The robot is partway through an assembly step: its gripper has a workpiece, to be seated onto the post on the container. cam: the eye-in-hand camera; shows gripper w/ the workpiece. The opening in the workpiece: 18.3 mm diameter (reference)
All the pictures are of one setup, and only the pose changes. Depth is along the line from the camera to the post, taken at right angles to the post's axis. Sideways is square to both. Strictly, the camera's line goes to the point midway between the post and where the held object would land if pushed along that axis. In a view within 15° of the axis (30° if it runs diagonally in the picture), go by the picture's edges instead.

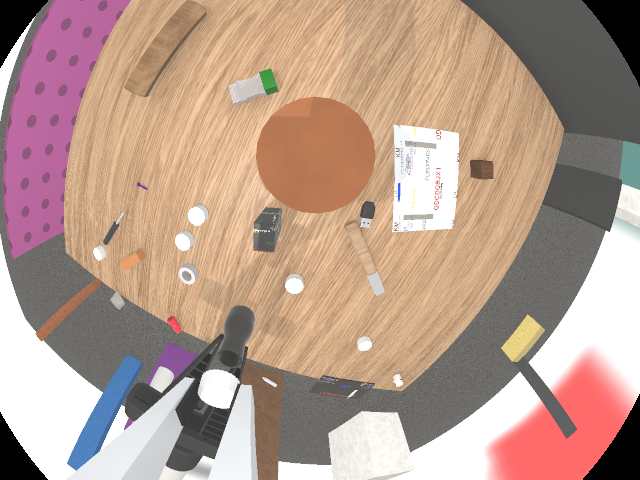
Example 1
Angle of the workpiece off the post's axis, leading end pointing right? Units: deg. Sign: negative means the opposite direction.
-3

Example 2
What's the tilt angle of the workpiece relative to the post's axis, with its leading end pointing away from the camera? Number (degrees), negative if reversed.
-6

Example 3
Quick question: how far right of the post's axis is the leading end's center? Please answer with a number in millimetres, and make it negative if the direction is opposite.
-1.3

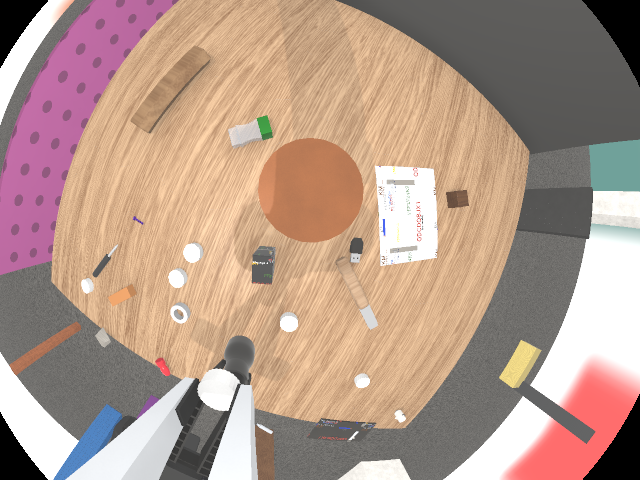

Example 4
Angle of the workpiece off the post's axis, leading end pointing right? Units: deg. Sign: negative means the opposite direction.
6

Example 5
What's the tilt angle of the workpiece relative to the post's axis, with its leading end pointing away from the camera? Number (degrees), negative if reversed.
-10

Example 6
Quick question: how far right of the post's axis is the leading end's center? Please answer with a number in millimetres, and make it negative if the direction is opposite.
-6.8

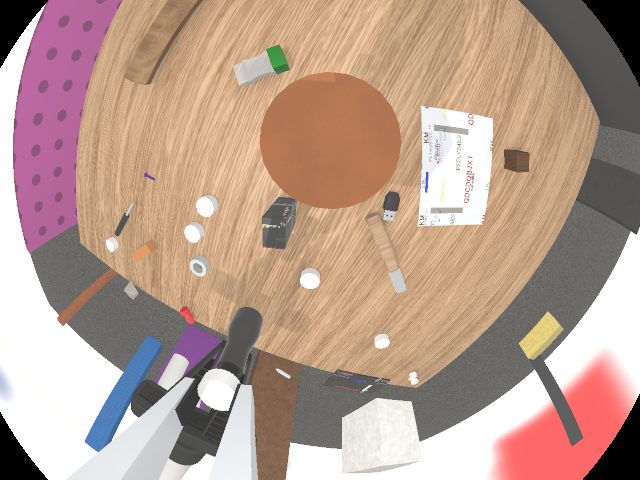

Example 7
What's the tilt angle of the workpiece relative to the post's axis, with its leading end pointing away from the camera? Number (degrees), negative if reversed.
12

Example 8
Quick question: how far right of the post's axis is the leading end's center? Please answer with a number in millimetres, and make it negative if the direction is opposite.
-1.3

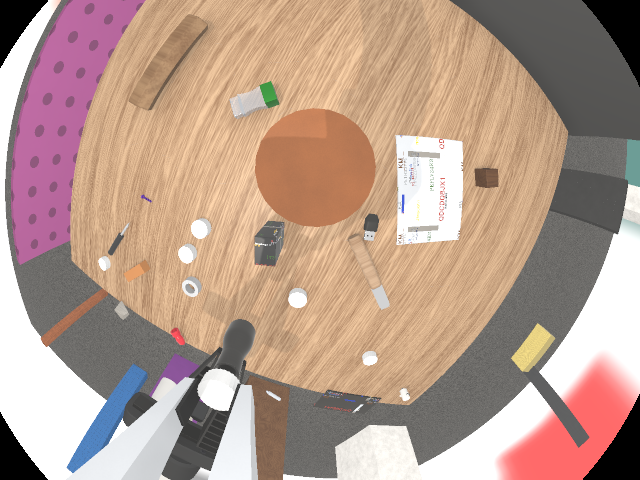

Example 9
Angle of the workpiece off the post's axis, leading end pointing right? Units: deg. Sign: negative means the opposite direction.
3

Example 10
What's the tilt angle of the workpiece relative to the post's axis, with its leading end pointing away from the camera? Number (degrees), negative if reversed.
3

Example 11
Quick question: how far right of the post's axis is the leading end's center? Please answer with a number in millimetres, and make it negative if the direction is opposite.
0.0

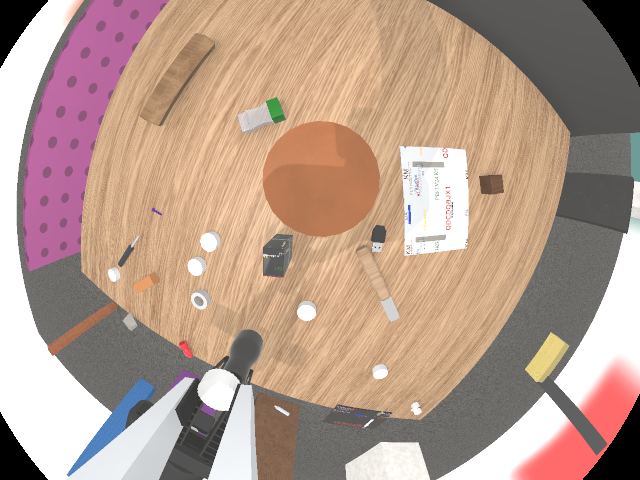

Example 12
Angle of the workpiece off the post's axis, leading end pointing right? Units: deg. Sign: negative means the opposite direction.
-1

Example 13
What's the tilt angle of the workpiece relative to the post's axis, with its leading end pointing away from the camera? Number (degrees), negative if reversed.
0

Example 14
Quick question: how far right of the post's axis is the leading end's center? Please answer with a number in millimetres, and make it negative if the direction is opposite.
-4.4

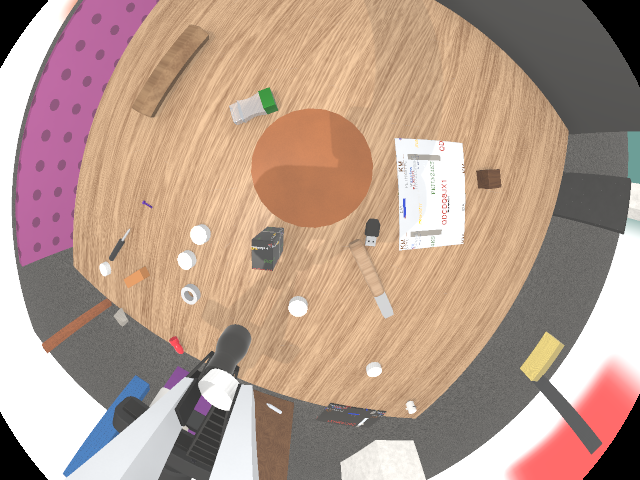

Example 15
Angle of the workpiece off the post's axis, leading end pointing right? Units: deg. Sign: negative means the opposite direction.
12

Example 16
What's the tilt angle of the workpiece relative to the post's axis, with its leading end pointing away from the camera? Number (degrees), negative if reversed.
-16

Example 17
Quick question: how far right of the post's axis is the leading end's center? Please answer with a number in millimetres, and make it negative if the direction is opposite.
6.8
